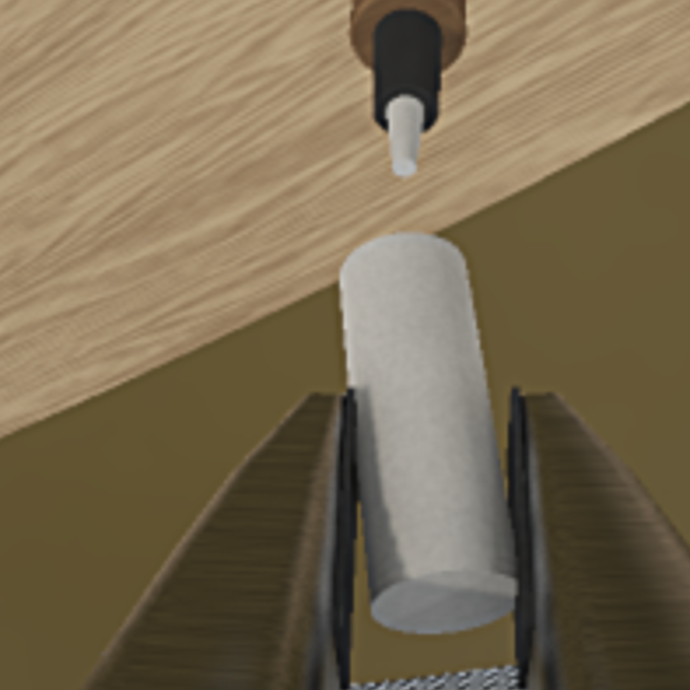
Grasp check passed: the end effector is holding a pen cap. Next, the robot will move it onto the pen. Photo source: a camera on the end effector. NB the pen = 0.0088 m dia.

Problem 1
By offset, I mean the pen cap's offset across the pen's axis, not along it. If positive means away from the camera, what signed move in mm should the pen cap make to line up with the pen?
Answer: -2.1 mm

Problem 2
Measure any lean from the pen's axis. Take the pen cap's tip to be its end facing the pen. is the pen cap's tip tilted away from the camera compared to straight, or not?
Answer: no

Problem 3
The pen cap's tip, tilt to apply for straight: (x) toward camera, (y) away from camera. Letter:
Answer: y

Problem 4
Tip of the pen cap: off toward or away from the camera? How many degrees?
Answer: Toward, 5°

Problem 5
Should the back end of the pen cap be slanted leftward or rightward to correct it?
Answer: It should be slanted leftward.
